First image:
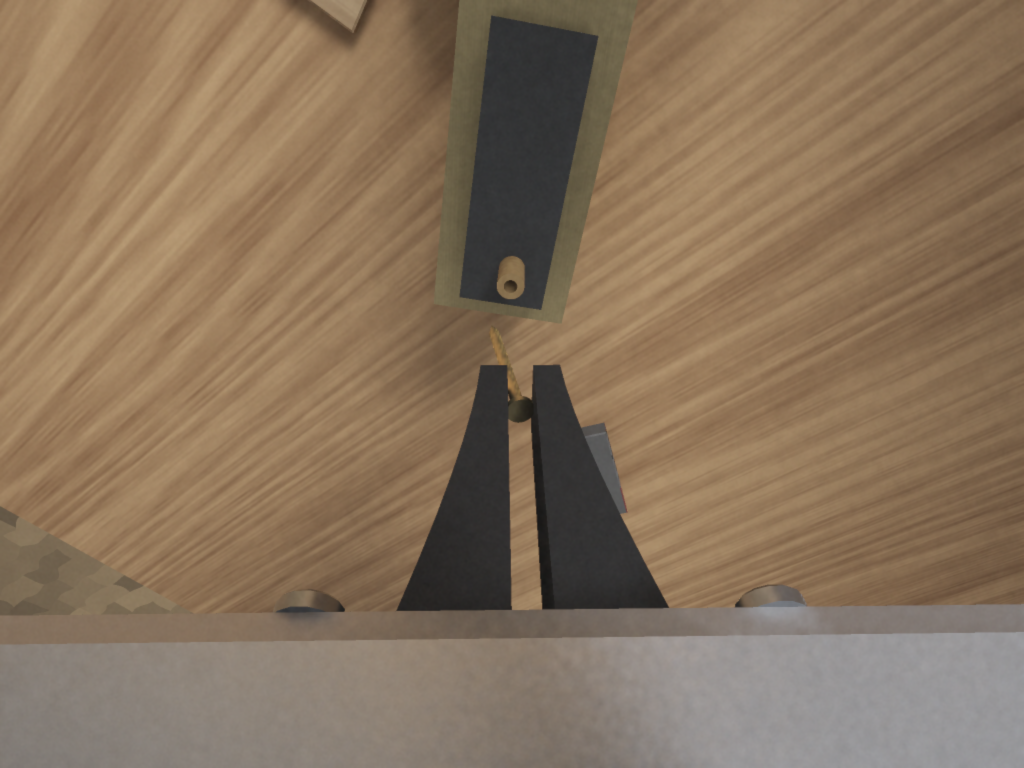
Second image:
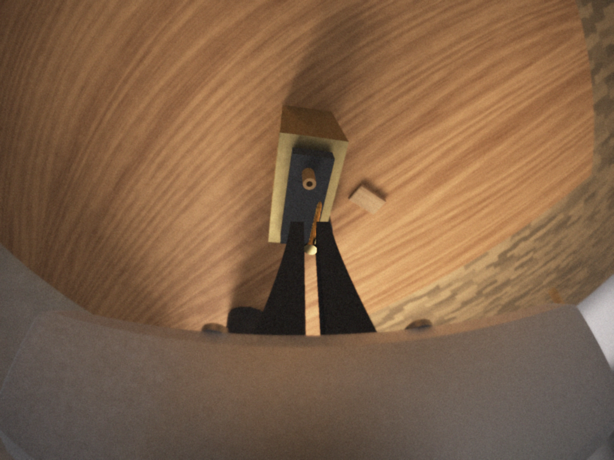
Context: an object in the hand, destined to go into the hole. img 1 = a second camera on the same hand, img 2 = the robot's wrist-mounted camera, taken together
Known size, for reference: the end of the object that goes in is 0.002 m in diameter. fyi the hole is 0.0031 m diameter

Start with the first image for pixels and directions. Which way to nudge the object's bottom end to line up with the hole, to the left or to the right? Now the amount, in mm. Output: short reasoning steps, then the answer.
Tip at [491, 326], hole at [510, 286]
Gap along the axis ≈ 16.4 mm
Pushed straight in, it lands at [496, 292]
Its miss has a component of 13.8 px to the left
Scale that way ≈ 4.49 px/mm
Offset = 13.8 / 4.49 = 3.1 mm
=> 3.1 mm right
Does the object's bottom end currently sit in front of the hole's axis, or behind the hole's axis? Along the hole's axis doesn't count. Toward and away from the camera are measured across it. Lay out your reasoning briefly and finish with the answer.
The first image: tip at [491, 326], hole at [510, 286]
The second image: tip at [320, 201], hole at [309, 184]
Let g be the gap along the axis, d the offset away from the first image's camera, and s the offset to the right in the first image
s ≈ -3.1 mm
In the first image it looks 8.0 mm out along the axis: 0.4 g + 0.92 d + 0.03 s = 8.0
In the second image it looks 7.6 mm out along the axis: 0.51 g - 0.84 d - 0.19 s = 7.6
Solving: g = 16.5 mm, d = 1.6 mm
=> behind
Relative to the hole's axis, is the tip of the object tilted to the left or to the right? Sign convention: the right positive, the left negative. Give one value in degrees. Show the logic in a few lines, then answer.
Tip at [491, 326]
20 mm back along its center line: [510, 381]
If it were straight, that would be at [485, 382]
The difference has a component of 25.4 px to the right
At about 5.96 px/mm, that's 25.4 / 5.96 = 4.3 mm
Its tail end leans asin(4.3 / 20) = 12° that way, so its tip points to the left
=> -12
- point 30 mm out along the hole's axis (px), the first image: [505, 356]
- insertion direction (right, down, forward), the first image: [0.03, -0.56, 0.83]
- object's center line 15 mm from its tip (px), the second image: [315, 224]
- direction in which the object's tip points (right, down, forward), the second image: [0.16, -0.64, 0.75]
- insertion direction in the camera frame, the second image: [-0.06, -0.65, 0.76]
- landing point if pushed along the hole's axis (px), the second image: [316, 181]
